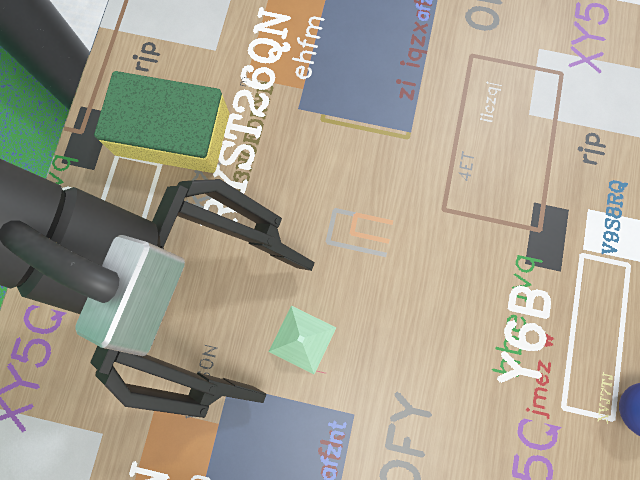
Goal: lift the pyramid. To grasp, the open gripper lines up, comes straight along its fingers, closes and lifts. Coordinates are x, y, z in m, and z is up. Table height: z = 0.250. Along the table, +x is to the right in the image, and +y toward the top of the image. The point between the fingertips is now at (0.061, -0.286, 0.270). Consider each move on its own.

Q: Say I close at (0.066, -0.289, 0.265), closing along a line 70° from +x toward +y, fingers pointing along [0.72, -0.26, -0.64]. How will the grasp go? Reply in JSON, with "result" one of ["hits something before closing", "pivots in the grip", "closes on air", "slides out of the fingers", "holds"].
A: {"result": "slides out of the fingers"}

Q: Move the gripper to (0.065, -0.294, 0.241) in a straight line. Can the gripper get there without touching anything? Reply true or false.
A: false

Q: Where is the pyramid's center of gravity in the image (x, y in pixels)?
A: (302, 339)

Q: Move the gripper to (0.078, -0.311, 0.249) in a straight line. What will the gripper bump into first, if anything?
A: The table

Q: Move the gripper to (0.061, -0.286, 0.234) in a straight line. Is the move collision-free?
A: No.
